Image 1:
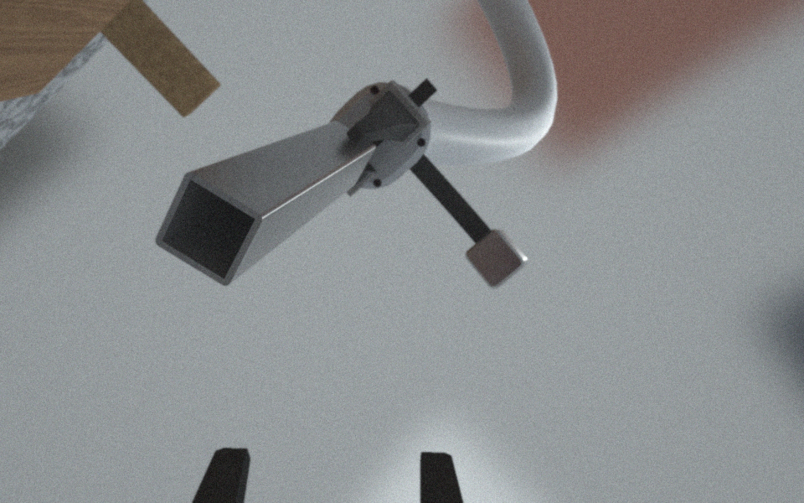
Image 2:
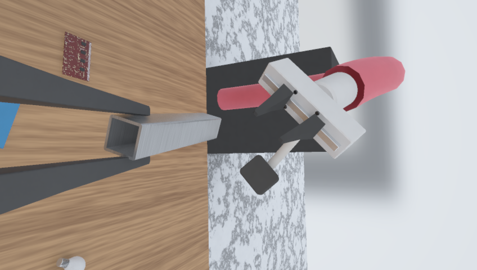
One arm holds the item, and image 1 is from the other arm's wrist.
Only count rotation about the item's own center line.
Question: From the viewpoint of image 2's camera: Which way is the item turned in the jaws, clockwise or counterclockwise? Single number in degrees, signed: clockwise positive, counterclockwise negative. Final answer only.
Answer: 16.8

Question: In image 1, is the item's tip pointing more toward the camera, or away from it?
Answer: Toward
